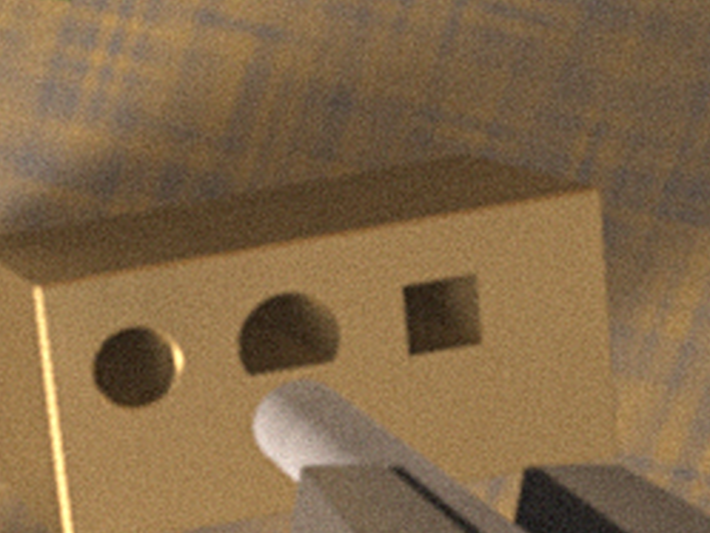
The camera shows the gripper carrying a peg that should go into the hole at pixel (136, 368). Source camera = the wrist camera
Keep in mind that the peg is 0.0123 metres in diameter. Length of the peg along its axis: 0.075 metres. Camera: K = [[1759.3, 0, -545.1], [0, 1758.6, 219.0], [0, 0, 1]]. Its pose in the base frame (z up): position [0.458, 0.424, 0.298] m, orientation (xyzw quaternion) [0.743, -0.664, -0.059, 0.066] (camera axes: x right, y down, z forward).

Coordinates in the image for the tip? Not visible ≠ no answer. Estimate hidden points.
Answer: [296, 418]
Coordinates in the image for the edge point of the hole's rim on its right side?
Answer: [178, 368]
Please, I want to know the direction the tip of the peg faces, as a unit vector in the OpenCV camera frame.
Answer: [0.06, -0.22, 0.97]
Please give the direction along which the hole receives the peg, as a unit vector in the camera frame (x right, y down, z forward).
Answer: [0.00, -0.18, 0.98]
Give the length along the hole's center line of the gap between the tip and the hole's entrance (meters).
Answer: 0.0282 m
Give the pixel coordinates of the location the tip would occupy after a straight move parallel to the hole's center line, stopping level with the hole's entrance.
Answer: [209, 365]
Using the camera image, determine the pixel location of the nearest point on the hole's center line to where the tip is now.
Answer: [213, 421]
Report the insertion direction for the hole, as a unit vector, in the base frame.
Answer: [0.00, 0.00, -1.00]
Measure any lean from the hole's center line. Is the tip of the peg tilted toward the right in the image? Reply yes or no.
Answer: yes
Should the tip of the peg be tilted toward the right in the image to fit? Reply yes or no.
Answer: no
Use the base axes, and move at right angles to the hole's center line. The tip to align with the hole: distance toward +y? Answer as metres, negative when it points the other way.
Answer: +0.0112
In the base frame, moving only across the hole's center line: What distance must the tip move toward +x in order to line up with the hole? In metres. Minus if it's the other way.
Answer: -0.0016
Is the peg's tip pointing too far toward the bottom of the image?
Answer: No
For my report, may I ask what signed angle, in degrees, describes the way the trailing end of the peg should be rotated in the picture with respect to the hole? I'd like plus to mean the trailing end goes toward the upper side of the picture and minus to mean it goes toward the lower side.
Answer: +2.5°
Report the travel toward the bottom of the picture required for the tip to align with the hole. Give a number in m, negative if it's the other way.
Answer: +0.0004
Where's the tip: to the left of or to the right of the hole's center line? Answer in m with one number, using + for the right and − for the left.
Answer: +0.0113
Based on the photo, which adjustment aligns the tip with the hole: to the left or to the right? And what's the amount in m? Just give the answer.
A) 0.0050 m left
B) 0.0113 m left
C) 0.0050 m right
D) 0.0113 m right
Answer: B
